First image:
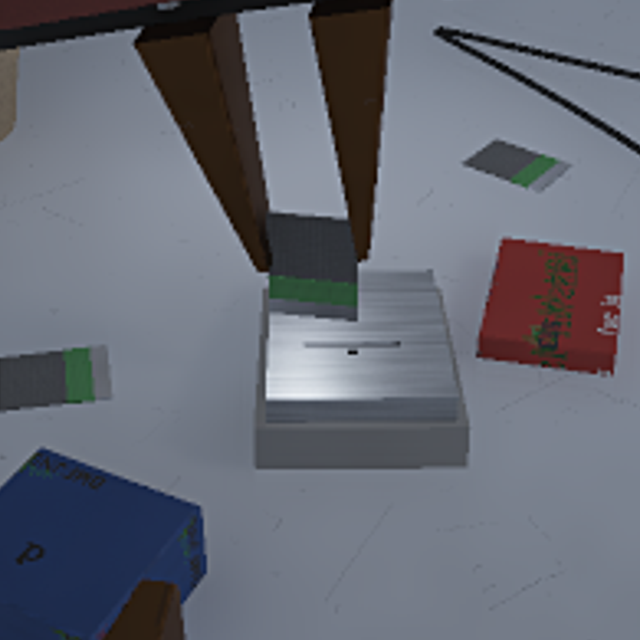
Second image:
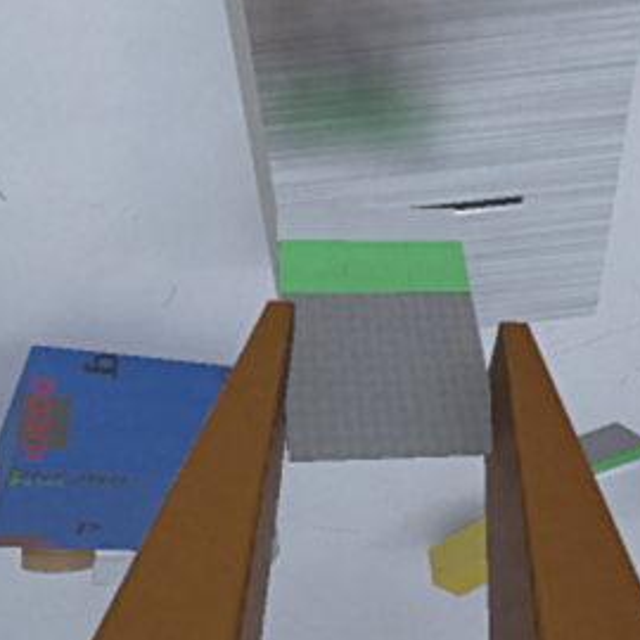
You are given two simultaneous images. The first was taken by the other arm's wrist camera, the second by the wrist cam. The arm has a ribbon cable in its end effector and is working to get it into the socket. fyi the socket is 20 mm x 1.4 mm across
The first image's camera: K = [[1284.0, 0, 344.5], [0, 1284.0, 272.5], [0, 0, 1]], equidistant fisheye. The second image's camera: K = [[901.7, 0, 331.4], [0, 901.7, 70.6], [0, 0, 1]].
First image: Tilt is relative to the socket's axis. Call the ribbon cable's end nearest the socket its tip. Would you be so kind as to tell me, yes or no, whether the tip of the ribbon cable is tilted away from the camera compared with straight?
Yes
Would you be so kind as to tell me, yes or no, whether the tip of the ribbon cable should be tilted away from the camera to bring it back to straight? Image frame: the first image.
No
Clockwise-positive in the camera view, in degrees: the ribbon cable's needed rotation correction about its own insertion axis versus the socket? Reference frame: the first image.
-11°
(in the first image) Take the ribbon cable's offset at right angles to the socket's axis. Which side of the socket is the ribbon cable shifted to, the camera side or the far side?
The far side, 5.5 mm.
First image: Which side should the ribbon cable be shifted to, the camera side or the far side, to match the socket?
The camera side, 5.5 mm.
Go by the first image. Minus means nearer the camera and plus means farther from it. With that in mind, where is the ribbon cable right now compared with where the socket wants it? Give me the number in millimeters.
+5.5 mm
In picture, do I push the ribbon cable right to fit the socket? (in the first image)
Yes
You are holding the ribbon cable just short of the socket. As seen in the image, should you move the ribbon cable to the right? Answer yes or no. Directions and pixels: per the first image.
Yes
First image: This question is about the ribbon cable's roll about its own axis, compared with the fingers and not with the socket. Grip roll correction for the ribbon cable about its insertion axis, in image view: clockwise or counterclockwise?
counterclockwise
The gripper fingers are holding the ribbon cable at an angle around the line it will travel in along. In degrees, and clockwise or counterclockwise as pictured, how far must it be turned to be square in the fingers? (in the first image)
7 degrees, counterclockwise
